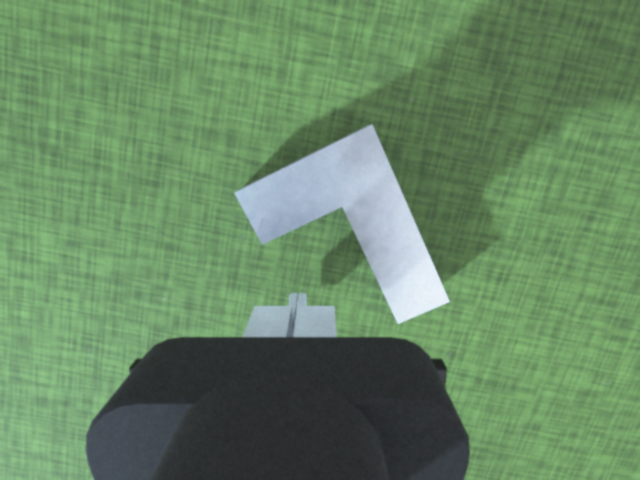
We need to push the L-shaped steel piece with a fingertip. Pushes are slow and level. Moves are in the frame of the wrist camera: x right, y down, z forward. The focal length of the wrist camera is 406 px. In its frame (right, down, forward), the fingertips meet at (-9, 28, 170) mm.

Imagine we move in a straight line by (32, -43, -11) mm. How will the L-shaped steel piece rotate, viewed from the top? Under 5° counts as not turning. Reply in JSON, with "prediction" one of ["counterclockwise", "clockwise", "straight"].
{"prediction": "counterclockwise"}
